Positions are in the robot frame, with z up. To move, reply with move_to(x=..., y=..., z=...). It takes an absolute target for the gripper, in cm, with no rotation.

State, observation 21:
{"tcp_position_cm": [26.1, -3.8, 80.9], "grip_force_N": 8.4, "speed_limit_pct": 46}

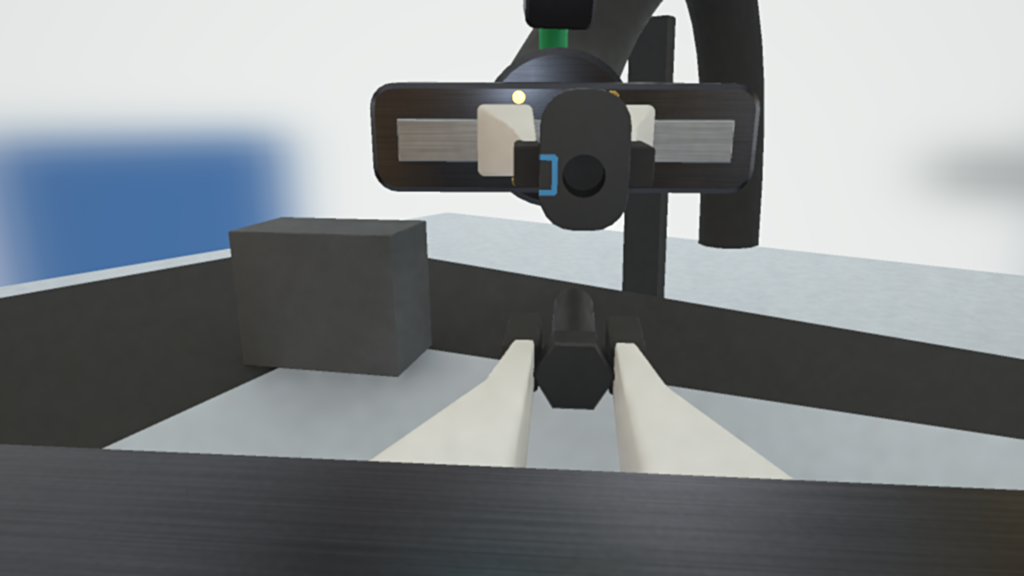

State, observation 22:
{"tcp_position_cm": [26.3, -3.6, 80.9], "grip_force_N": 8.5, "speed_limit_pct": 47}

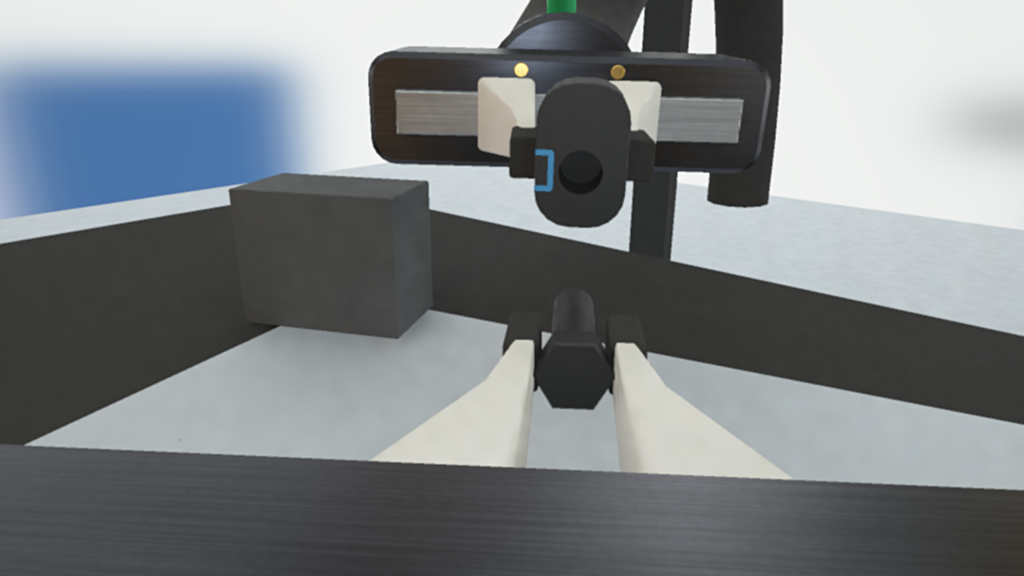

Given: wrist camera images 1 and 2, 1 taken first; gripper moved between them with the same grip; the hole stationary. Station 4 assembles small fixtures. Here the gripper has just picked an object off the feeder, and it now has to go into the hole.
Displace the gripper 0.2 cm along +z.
move_to(x=26.3, y=-3.6, z=81.1)
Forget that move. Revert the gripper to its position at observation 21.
move_to(x=26.1, y=-3.8, z=80.9)
